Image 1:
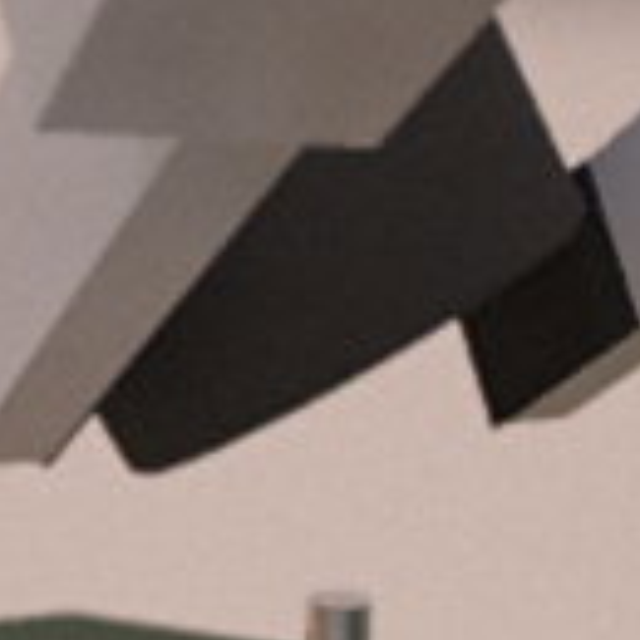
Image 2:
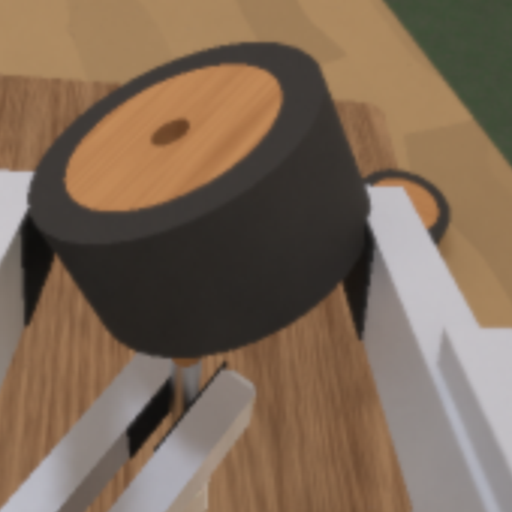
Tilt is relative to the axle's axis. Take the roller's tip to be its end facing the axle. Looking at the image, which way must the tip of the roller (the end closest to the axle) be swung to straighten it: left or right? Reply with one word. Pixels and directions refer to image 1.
left

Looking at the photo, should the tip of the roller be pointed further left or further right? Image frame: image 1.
It should be pointed further left.

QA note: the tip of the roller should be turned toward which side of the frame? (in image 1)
Left

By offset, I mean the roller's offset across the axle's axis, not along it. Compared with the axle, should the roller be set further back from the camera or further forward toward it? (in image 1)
Further forward

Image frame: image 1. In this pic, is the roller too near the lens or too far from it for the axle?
Too far
